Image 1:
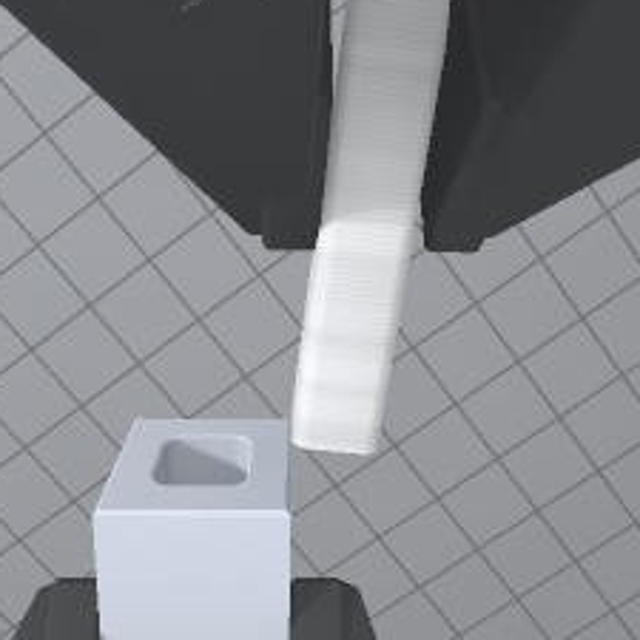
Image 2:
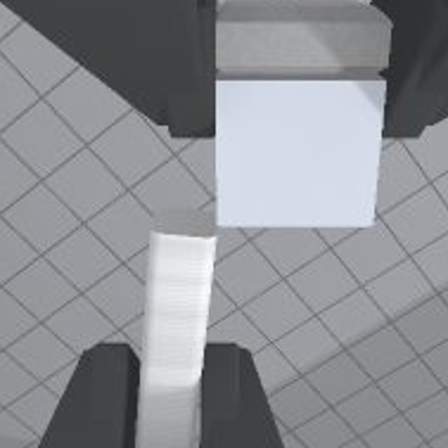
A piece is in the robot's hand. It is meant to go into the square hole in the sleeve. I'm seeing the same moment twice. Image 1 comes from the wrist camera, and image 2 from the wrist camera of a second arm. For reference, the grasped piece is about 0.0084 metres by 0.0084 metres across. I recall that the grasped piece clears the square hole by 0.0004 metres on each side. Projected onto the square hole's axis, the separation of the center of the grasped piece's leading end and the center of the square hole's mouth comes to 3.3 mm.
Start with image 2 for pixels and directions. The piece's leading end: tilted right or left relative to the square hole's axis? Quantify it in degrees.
Right, 6 deg
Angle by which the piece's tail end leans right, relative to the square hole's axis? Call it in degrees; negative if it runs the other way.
-6
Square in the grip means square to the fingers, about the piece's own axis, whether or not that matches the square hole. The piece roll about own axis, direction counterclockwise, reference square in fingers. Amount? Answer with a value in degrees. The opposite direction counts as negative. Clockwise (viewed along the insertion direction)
0
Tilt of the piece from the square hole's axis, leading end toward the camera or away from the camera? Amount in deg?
Away, 1 deg
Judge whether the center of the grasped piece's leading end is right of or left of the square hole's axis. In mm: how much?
Left, 13.0 mm
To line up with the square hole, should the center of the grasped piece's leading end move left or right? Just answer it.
Right
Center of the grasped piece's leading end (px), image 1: (332, 429)
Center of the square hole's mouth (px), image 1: (203, 458)
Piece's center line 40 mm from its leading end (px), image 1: (395, 13)
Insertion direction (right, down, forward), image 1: [-0.02, 0.97, 0.25]
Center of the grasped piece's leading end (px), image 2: (185, 221)
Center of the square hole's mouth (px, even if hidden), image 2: (286, 198)
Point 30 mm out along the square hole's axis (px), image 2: (279, 390)
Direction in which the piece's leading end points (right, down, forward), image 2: [0.11, -0.94, -0.32]
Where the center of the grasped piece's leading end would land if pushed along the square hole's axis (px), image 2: (184, 197)
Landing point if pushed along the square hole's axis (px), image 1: (331, 458)
